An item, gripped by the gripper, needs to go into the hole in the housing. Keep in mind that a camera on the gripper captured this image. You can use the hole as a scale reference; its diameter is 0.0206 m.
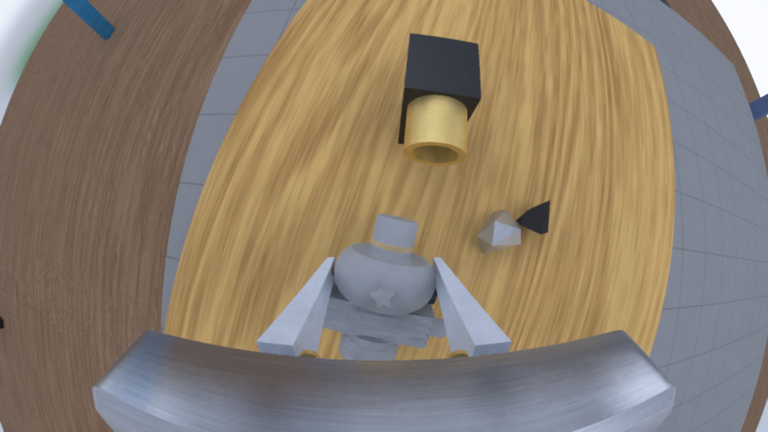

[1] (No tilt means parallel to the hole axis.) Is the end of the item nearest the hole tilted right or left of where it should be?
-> right
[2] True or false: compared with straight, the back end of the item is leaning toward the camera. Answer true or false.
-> false
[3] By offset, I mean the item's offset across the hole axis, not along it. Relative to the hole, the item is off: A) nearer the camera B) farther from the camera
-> B
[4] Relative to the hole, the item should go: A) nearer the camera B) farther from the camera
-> A
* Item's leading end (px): (398, 218)
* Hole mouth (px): (434, 154)
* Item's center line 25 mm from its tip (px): (385, 273)
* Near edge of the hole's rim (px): (436, 145)
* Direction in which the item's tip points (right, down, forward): [0.21, -0.97, -0.09]
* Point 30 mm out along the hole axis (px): (429, 224)
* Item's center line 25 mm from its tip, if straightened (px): (392, 276)
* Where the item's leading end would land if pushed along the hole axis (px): (404, 156)
